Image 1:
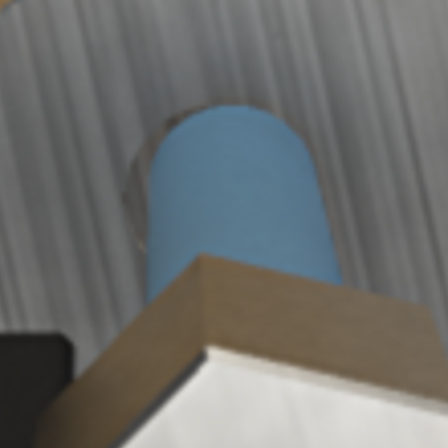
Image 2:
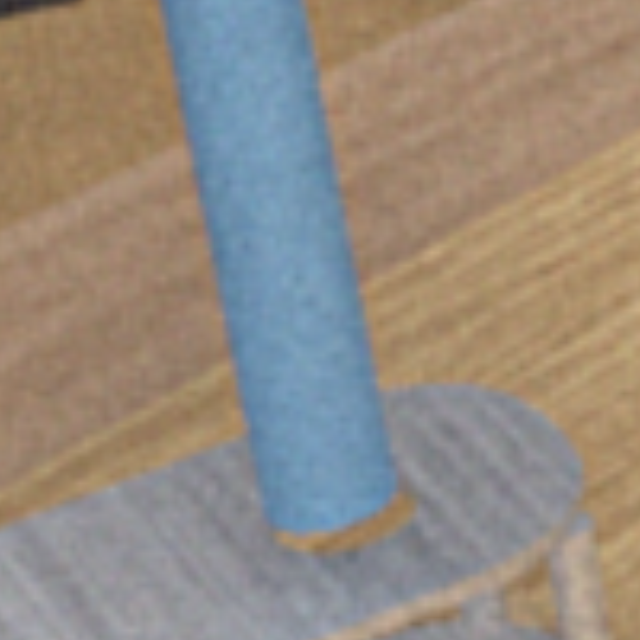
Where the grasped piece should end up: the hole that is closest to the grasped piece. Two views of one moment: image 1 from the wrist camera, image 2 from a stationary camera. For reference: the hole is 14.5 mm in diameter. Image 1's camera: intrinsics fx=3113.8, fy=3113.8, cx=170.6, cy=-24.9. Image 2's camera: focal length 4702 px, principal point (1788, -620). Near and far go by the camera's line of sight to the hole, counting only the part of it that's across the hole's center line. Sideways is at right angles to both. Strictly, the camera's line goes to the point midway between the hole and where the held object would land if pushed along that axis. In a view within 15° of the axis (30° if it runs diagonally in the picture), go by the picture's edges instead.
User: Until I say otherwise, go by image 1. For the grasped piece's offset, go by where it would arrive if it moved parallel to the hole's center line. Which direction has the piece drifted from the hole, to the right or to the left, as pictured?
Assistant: It has drifted to the right.
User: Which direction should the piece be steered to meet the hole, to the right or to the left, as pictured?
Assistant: It should be steered to the left.
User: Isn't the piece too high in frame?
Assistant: Yes
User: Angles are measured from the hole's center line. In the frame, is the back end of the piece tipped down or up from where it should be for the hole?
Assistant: down
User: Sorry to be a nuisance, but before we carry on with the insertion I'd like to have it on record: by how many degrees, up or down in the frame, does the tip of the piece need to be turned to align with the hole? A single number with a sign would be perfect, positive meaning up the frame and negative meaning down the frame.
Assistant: -5°
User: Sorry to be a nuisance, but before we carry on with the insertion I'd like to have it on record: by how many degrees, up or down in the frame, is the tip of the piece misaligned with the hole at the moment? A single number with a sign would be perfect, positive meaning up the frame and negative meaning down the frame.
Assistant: +5°
